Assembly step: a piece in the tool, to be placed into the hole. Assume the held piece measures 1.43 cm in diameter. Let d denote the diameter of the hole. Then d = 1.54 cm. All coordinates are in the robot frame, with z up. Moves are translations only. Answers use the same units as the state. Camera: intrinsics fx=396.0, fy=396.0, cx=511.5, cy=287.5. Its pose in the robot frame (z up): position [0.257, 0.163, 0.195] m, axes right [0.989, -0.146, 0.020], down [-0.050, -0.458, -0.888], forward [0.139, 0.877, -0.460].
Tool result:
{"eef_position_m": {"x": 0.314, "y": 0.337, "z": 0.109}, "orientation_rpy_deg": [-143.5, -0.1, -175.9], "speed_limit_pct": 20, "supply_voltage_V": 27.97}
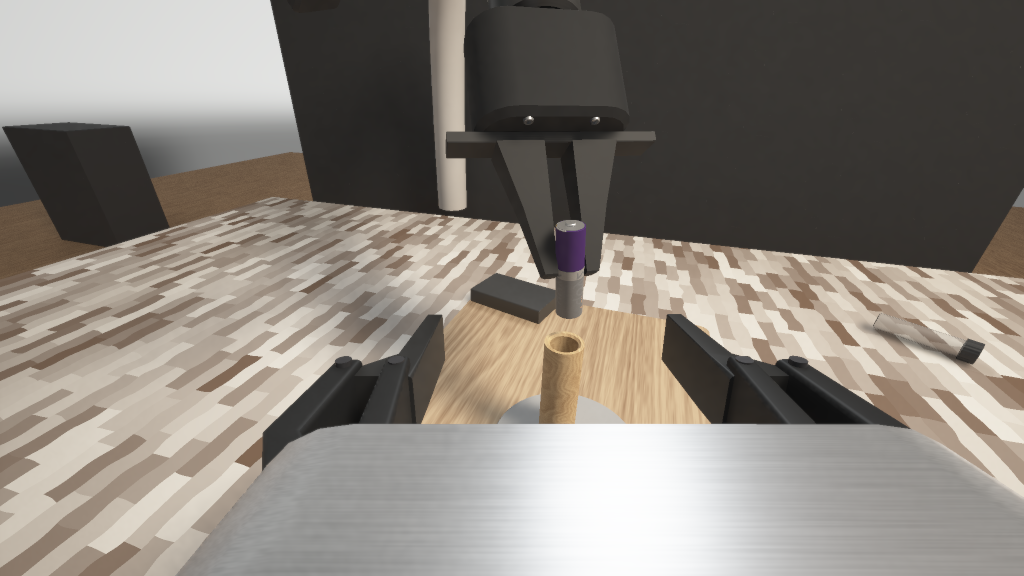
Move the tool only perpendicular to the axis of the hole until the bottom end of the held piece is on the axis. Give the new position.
{"x": 0.311, "y": 0.329, "z": 0.109}
